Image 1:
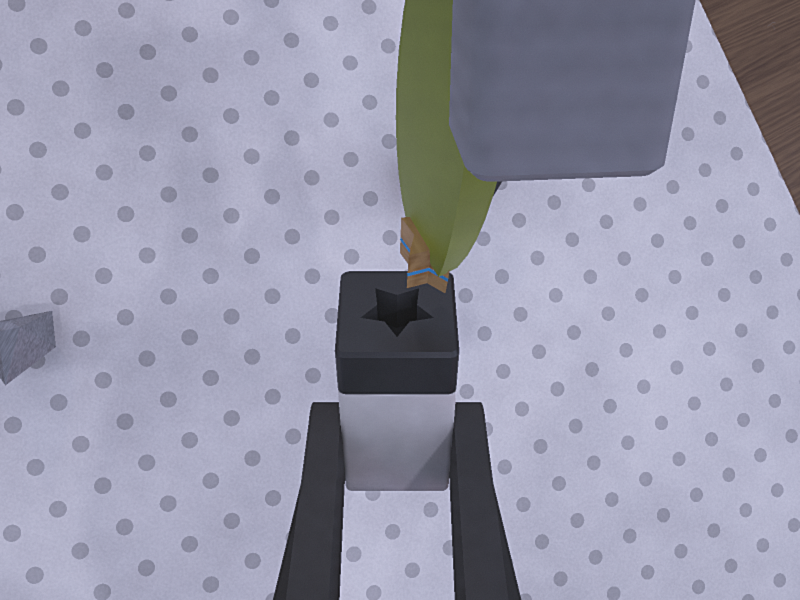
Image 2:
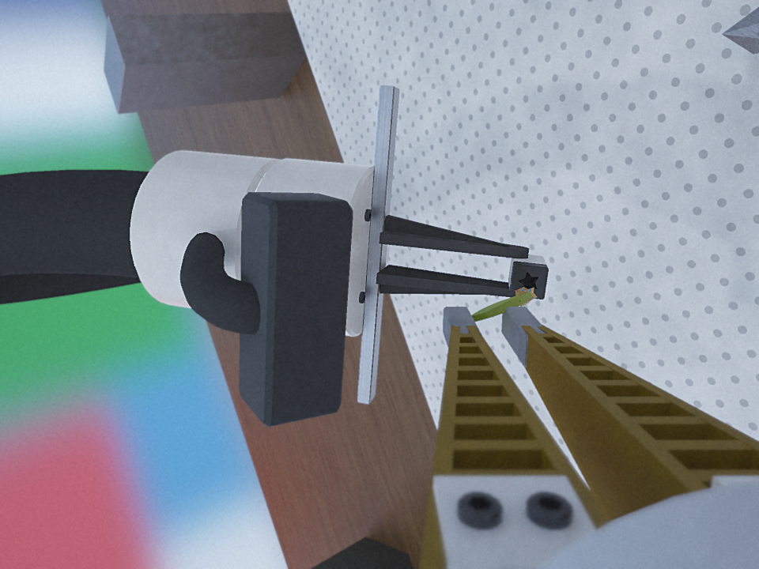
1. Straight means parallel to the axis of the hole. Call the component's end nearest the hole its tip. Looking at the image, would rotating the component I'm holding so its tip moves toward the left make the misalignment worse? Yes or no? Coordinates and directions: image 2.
No
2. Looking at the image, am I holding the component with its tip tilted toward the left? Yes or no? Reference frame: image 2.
No
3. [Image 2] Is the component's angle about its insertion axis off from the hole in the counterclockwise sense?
Yes.
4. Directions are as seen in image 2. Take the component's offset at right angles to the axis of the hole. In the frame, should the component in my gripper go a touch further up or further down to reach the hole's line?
up
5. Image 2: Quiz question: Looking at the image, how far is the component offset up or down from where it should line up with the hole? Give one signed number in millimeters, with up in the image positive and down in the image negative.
-3.1 mm
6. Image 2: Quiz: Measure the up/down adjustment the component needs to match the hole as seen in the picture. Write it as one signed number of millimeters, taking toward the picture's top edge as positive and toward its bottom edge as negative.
+3.1 mm
